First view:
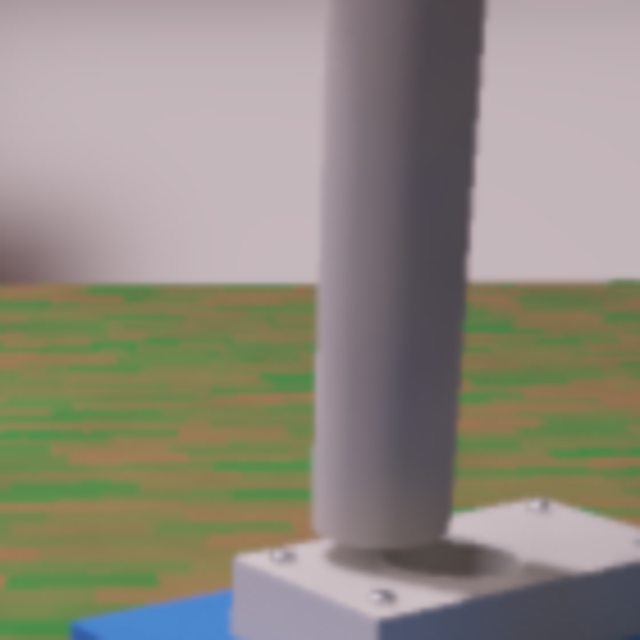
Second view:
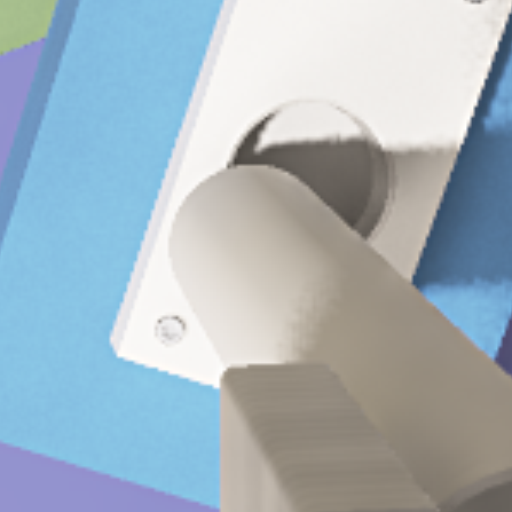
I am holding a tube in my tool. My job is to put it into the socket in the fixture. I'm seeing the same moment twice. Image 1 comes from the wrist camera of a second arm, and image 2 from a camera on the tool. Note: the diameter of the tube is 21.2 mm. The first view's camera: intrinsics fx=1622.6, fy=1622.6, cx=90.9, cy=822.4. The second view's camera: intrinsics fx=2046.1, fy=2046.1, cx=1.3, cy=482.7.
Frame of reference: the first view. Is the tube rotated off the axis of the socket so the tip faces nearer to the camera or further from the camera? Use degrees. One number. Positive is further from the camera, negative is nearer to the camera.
4
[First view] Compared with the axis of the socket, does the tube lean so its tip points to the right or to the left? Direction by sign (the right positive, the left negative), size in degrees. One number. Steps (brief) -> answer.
Tip at [381, 525]
50 mm back along its center line: [397, 182]
If it were straight, that would be at [407, 179]
The difference has a component of 9.2 px to the left
At about 7.22 px/mm, that's 9.2 / 7.22 = 1.3 mm
Its back end leans asin(1.3 / 50) = 1° that way, so its tip points to the right
Final answer: 1
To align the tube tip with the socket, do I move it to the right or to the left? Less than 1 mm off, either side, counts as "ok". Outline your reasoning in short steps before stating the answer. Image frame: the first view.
Tip at [381, 525], socket at [451, 555]
Gap along the axis ≈ 4.8 mm
Pushed straight in, it lands at [379, 555]
Its miss has a component of 72.1 px to the left
Scale that way ≈ 6.52 px/mm
Offset = 72.1 / 6.52 = 11.1 mm
Final answer: right
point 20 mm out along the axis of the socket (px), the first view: [463, 426]
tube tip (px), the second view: [248, 244]
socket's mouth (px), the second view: [310, 185]
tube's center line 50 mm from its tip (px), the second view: [320, 335]
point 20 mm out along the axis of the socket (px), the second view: [338, 201]
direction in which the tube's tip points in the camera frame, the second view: [-0.04, -0.31, 0.95]
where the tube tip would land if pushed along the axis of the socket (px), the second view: [243, 240]
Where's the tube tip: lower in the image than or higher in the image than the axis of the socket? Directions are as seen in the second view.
lower
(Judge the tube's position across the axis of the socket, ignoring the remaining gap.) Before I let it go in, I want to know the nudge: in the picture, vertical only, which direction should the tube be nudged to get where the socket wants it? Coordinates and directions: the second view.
Up
